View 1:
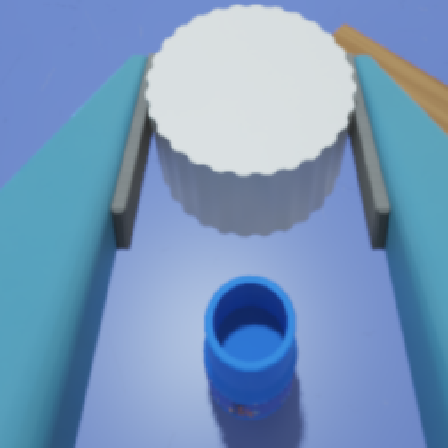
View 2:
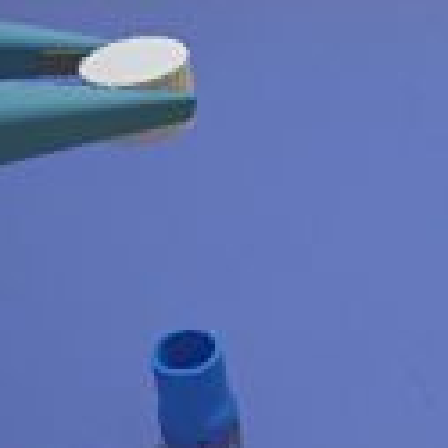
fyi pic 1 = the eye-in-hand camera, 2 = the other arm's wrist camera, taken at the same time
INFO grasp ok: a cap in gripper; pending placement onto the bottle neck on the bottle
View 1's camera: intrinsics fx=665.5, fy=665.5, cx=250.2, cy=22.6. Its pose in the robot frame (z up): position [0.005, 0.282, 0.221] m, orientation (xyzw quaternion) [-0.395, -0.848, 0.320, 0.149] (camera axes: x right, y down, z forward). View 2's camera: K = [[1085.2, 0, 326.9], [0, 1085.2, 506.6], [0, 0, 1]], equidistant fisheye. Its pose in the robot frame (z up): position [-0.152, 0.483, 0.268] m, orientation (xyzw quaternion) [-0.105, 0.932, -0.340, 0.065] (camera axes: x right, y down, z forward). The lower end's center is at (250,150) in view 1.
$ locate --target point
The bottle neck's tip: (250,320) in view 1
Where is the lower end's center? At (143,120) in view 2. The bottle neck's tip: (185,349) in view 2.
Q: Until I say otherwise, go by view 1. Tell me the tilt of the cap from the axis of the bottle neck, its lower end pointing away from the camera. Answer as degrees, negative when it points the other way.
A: 0
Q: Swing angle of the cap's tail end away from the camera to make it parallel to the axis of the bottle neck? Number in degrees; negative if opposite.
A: 0
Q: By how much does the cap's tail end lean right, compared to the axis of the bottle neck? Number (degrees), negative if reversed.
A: 0
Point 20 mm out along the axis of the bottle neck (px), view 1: (250,292)
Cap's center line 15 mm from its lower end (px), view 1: (250,95)
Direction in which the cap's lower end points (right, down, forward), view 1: [0.00, 0.66, 0.75]
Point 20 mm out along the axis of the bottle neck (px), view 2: (176,300)
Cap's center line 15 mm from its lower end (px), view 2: (135,71)
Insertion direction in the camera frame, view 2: [0.05, 0.65, 0.76]
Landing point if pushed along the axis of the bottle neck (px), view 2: (185,350)
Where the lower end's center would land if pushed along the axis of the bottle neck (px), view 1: (250,321)
